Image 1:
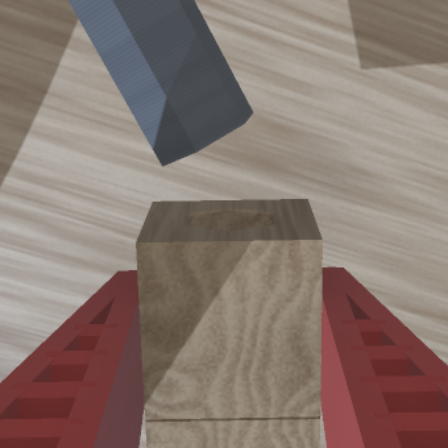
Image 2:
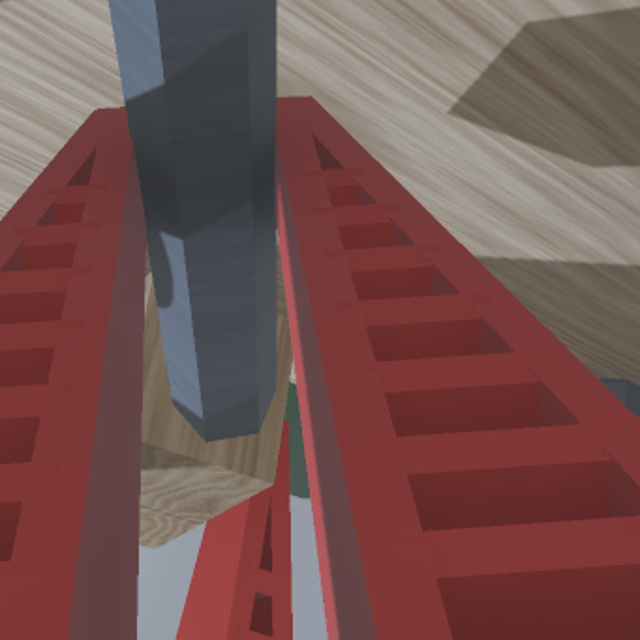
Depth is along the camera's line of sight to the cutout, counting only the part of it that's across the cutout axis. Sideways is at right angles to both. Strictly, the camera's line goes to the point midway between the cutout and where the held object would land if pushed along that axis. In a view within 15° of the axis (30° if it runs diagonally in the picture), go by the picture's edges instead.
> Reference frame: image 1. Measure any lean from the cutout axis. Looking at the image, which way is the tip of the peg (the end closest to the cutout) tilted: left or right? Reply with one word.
right
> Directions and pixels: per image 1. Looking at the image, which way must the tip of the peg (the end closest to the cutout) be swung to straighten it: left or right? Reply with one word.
left
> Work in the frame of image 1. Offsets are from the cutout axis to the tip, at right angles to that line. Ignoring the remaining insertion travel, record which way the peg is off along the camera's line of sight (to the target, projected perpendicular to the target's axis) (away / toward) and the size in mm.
Toward, 9 mm
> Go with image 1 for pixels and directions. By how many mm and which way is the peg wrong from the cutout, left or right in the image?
3 mm left
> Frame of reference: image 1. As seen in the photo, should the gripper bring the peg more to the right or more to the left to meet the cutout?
It should bring it more to the right.
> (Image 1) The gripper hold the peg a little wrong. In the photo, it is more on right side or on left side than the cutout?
Left side
